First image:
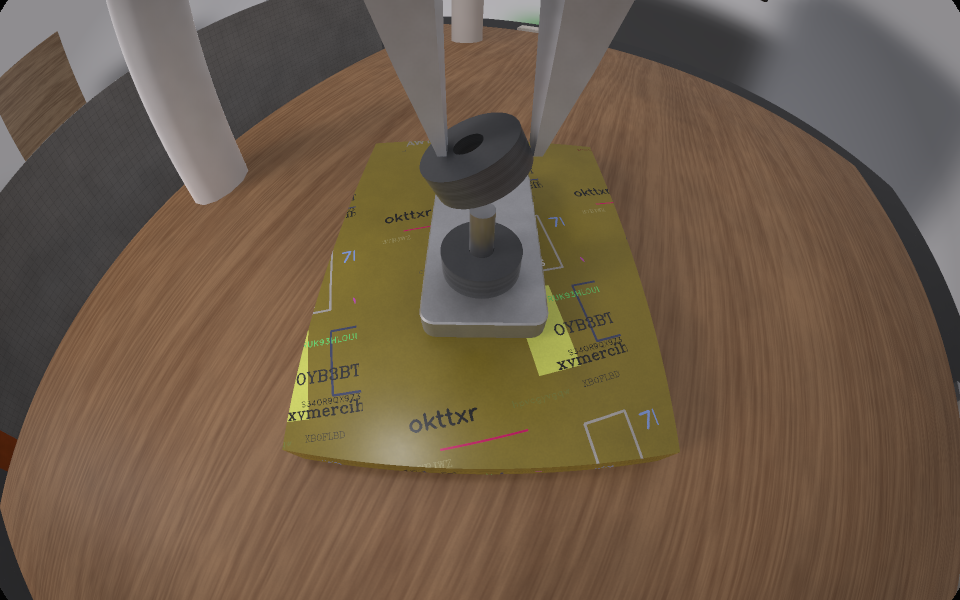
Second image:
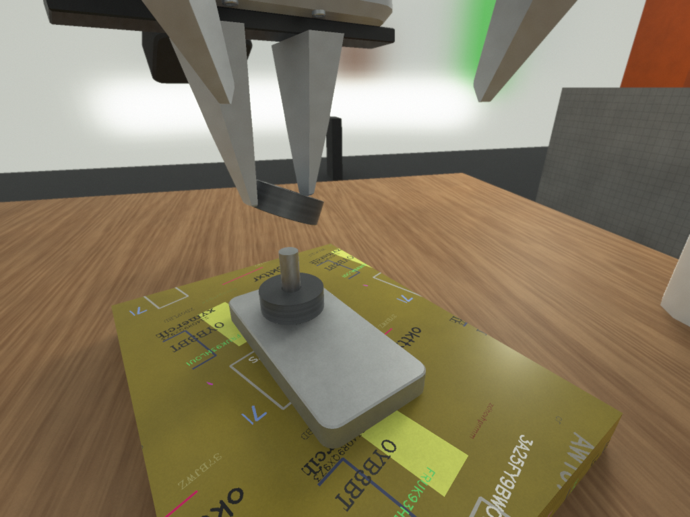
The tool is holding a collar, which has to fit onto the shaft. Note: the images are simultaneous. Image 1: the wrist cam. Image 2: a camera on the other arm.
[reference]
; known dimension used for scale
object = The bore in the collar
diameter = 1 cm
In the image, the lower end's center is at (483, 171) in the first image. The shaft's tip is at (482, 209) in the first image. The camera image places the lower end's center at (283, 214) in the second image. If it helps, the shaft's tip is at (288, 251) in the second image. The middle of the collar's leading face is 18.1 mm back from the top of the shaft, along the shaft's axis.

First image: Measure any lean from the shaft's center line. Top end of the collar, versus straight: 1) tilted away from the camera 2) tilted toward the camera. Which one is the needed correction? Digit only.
1

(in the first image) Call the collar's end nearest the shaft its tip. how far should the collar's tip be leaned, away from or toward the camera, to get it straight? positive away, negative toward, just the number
-3°

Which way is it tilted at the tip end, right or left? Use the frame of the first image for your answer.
right

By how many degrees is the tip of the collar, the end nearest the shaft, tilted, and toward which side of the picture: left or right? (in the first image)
25° to the right

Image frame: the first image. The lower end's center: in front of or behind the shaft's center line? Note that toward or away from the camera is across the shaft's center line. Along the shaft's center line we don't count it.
in front
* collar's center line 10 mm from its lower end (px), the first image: (470, 147)
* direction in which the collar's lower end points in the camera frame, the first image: [0.40, 0.48, 0.78]
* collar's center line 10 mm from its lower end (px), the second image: (289, 193)
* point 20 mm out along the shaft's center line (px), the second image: (285, 211)
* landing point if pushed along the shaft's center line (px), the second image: (286, 249)
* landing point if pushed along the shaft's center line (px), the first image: (482, 213)

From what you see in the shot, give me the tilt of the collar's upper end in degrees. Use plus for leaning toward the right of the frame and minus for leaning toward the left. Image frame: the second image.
21°

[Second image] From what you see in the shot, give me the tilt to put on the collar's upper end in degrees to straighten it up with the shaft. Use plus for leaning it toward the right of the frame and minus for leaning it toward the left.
-21°
